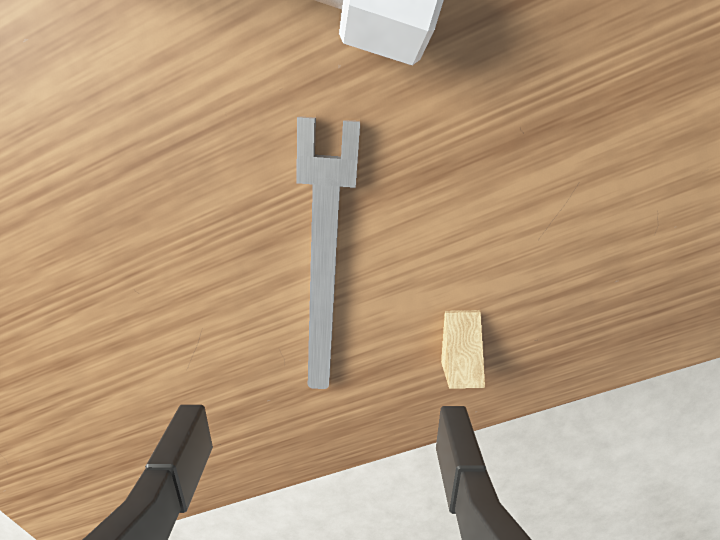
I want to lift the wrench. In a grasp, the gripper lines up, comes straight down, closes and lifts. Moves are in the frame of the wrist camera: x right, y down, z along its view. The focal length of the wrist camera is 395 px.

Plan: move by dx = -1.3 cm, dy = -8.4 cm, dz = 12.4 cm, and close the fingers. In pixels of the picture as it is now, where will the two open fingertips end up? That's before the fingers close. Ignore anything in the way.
(265, 212) and (378, 213)

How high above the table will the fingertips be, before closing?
0.5 cm

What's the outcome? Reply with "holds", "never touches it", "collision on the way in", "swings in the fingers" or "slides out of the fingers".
holds

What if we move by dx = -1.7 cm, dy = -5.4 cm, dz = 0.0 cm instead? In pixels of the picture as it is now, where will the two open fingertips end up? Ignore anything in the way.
(154, 254) and (382, 256)

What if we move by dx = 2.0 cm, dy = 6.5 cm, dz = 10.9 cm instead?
(314, 463) and (435, 463)

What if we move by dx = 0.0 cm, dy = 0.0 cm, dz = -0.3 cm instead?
(206, 430) and (439, 431)
